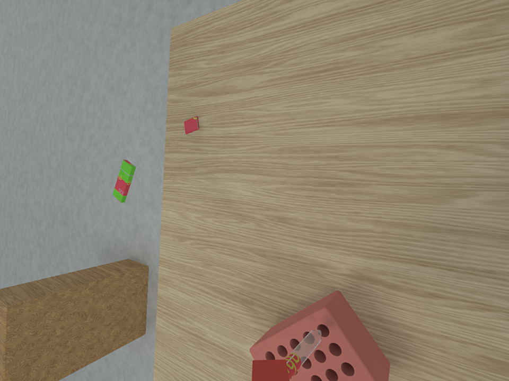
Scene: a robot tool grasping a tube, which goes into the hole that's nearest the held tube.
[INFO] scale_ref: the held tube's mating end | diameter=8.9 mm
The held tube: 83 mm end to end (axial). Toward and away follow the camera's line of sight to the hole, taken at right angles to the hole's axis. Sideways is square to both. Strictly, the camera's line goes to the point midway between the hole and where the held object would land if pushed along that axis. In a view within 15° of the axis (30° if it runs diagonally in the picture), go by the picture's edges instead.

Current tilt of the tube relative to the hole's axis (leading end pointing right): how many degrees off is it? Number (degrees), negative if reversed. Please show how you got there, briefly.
Leading end at (319, 331)
30 mm back along its center line: (302, 351)
If it were straight, that would be at (305, 353)
The difference has a component of 3.4 px left
At about 1.76 px/mm, that's 3.4 / 1.76 = 1.9 mm
Its back end leans asin(1.9 / 30) = 4° that way, so its leading end points right
So: 4
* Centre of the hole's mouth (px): (323, 330)
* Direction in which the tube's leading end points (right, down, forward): [0.58, 0.01, 0.81]
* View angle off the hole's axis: 32°
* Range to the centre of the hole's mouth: 22.7 cm
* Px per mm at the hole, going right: 1.5
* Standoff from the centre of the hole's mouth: 5.6 mm
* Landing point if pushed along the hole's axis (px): (321, 328)
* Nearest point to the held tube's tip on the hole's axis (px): (320, 334)
